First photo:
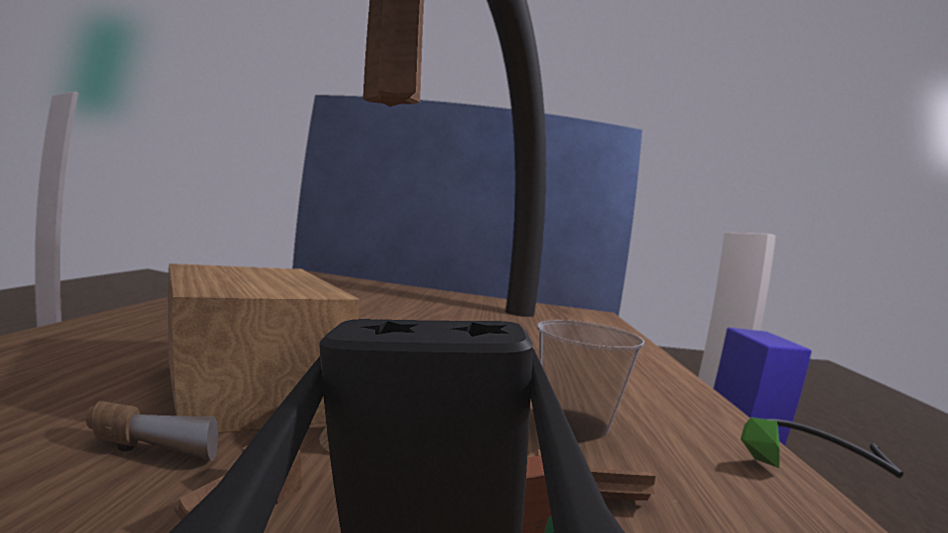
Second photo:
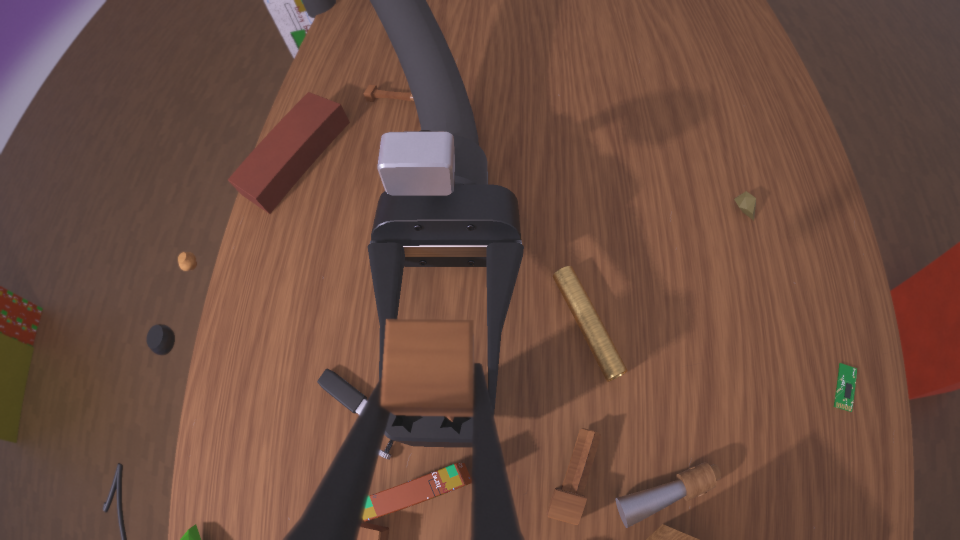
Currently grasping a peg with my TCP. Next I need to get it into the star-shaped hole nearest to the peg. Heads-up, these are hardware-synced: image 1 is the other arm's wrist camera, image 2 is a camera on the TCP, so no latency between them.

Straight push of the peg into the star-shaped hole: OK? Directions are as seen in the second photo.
Yes. It's lined up and straight, so slide it straight in.
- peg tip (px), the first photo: (392, 101)
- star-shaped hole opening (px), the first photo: (391, 327)
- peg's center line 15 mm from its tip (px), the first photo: (395, 50)
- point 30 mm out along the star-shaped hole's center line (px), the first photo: (390, 216)
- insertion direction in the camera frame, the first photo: [-0.01, 1.00, 0.09]
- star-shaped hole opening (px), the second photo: (454, 418)
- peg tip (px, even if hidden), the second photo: (445, 401)
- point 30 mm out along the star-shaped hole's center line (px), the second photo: (450, 411)
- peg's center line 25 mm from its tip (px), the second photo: (440, 390)
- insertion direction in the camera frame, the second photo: [-0.01, 0.41, 0.91]
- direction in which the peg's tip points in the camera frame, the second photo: [0.00, 0.42, 0.91]
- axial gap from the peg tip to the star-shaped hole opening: 62 mm
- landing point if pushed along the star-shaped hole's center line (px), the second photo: (454, 418)
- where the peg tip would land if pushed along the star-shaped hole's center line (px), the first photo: (391, 327)
